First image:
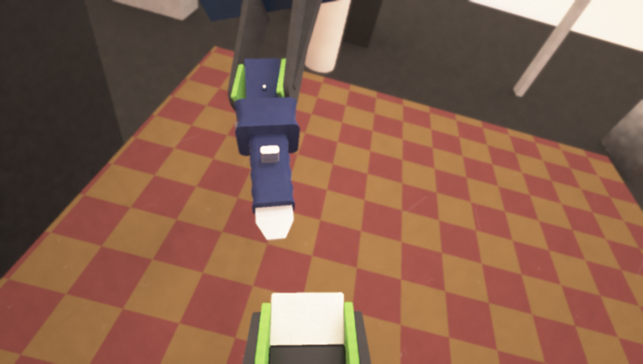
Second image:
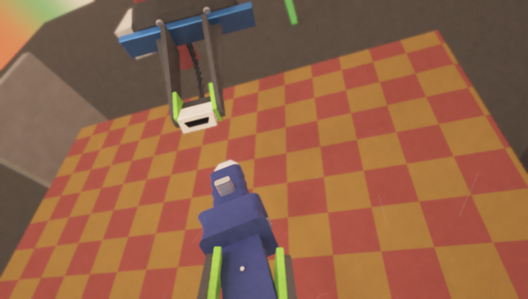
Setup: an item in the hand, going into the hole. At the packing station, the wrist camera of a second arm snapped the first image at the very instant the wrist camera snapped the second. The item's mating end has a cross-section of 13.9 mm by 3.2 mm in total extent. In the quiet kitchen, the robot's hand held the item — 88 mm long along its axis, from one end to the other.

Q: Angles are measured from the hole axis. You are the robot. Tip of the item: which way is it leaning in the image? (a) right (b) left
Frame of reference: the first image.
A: a
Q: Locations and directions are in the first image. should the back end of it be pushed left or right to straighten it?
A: right
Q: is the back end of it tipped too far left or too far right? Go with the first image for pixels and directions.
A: left
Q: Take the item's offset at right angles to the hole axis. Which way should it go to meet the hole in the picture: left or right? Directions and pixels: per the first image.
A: Right
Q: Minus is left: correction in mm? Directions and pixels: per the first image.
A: 11 mm
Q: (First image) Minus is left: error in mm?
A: -11 mm
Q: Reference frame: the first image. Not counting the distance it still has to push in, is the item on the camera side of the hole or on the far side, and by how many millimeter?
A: On the far side, 17 mm.
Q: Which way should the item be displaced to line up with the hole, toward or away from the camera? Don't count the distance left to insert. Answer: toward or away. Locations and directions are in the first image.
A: toward
